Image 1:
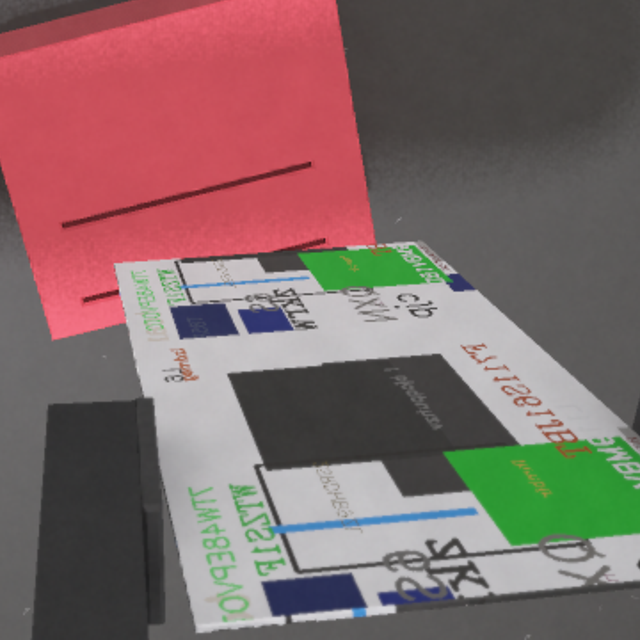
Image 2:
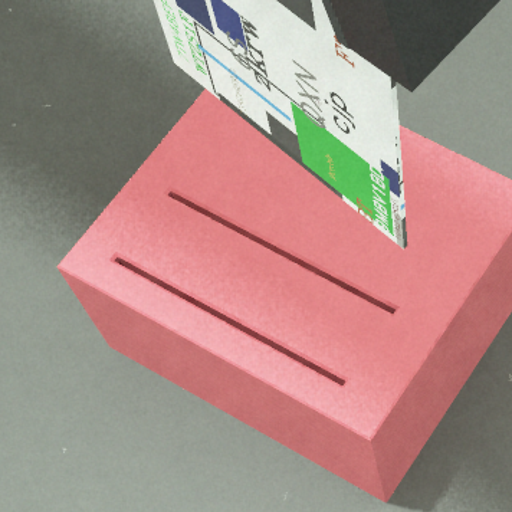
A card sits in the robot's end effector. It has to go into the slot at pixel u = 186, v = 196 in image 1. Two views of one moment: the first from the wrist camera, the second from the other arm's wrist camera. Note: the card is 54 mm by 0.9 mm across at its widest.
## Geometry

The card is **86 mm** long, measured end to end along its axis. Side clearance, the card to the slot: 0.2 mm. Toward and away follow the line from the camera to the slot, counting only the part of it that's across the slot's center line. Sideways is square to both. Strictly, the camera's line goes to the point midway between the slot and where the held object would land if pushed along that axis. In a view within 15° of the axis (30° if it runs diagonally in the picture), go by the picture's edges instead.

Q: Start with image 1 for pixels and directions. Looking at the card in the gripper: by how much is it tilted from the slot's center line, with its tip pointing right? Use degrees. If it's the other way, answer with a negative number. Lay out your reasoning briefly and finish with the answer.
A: Tip at (269, 254)
50 mm back along its center line: (364, 398)
If it were straight, that would be at (349, 401)
The difference has a component of 14.7 px right
At about 8.14 px/mm, that's 14.7 / 8.14 = 1.8 mm
Its tail end leans asin(1.8 / 50) = 2° that way, so its tip points left
Answer: -2

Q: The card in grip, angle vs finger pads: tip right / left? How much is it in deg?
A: 4 degrees left

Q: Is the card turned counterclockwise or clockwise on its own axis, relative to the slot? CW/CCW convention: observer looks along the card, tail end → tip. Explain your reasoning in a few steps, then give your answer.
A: Across its tip, its midline runs from (122, 264) to (413, 243)
Matched to the slot, that would run from (126, 291) to (412, 216)
So it's rolled about 11° clockwise
Answer: Clockwise

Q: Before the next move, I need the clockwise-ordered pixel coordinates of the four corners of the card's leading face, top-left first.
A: (121, 262), (414, 241), (413, 246), (122, 267)

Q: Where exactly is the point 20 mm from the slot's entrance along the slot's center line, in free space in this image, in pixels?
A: (198, 228)

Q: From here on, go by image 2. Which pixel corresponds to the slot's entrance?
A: (278, 249)

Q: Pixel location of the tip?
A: (287, 152)

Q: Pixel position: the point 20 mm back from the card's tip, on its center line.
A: (270, 75)

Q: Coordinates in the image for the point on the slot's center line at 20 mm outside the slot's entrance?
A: (260, 192)

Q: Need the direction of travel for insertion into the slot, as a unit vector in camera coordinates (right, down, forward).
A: [0.01, 0.38, 0.92]

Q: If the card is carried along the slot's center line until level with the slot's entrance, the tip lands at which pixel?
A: (319, 272)

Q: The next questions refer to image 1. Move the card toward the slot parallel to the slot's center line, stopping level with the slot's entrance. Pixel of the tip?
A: (232, 185)

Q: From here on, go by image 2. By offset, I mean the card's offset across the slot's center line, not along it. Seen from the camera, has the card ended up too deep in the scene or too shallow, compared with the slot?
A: Too shallow
